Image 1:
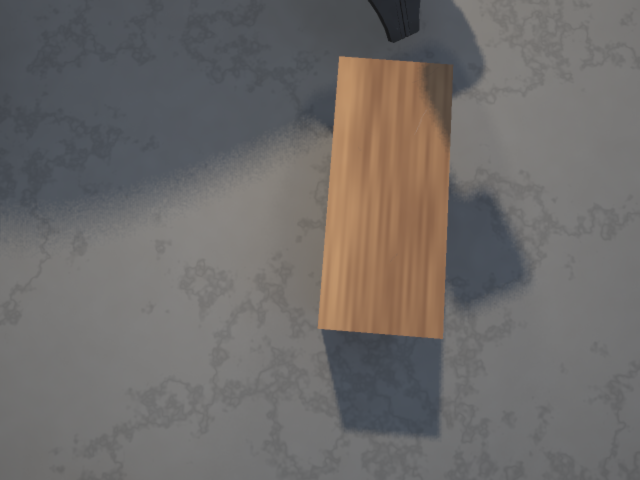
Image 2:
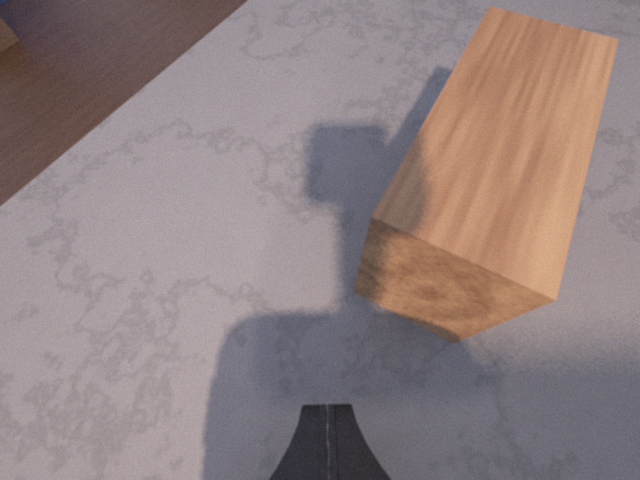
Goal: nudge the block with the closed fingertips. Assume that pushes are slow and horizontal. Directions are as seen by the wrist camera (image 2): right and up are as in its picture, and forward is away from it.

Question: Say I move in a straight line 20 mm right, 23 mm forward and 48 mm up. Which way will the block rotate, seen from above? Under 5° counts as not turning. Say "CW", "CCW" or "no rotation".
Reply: CW

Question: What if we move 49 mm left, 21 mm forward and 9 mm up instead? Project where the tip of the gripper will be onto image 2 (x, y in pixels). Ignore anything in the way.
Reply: [199, 356]

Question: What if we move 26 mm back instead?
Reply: [329, 465]

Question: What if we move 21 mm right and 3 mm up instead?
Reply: [391, 400]
